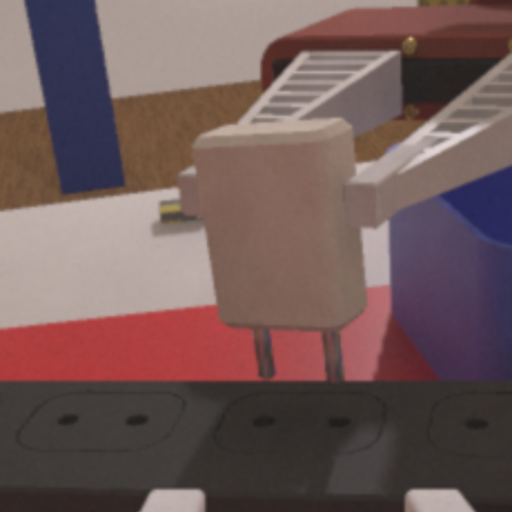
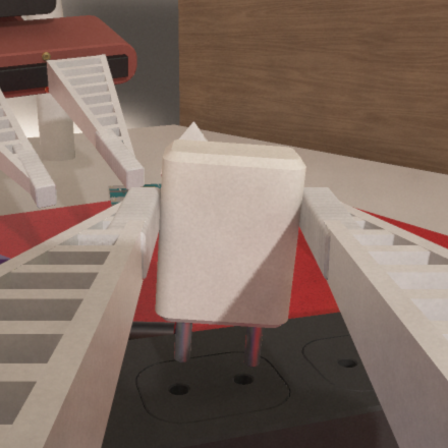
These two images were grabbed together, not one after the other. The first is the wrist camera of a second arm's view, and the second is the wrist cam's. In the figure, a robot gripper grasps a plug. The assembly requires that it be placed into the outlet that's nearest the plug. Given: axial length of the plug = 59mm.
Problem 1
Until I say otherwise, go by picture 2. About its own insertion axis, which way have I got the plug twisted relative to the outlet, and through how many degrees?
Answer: Clockwise, through 16.7 degrees.

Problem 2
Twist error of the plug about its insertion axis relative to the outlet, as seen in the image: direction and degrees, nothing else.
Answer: clockwise 16.7°

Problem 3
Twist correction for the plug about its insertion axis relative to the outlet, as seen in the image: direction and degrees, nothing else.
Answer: counterclockwise 16.7°

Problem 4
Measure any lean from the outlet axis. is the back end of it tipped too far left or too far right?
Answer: right

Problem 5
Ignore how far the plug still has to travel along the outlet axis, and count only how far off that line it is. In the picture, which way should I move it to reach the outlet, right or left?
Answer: left

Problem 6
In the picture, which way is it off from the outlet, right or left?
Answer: right

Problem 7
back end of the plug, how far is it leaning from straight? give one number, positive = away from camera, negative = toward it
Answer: -2.9°

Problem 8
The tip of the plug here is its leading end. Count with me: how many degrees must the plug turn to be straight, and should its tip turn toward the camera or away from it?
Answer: 2.9 degrees, toward the camera.

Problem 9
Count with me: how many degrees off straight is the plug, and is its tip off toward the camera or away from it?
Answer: 2.9 degrees, away from the camera.

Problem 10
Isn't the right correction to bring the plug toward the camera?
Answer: No

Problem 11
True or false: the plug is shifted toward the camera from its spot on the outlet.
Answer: True
